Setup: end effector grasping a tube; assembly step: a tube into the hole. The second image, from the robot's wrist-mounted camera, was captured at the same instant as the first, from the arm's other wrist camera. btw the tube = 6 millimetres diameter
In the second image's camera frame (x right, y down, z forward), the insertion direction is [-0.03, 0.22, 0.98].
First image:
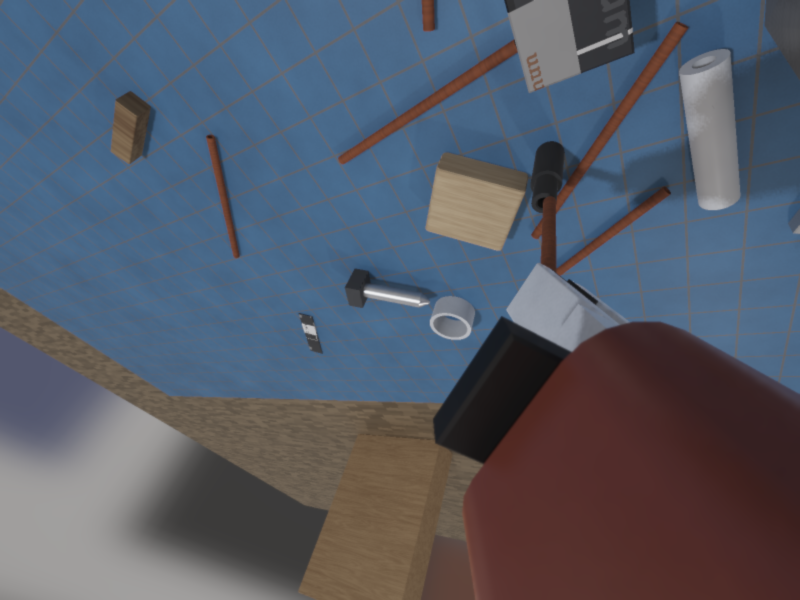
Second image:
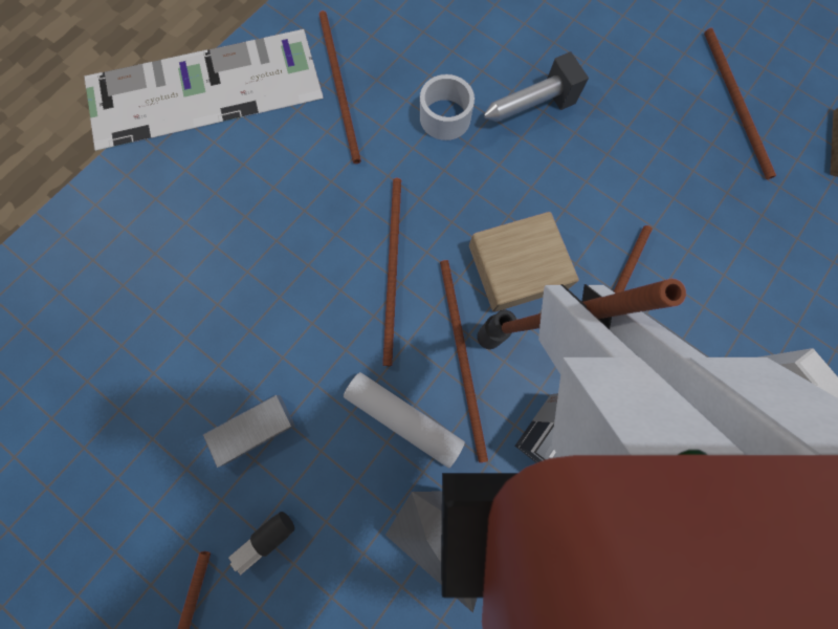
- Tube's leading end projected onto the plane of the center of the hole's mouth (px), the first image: (550, 197)
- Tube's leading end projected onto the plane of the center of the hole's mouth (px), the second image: (505, 329)
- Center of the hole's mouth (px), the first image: (543, 203)
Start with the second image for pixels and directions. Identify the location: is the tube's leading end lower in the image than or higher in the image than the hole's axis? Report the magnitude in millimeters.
Lower, 4.8 mm
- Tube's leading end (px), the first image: (549, 202)
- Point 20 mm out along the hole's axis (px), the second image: (514, 311)
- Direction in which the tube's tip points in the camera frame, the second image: [-0.08, 0.07, 0.99]
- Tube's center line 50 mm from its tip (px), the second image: (540, 320)
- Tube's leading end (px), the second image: (507, 327)
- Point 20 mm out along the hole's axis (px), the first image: (540, 227)
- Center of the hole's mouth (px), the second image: (505, 320)
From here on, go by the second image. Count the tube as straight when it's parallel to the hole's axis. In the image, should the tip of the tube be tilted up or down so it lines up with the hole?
down
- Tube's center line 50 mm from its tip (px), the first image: (548, 257)
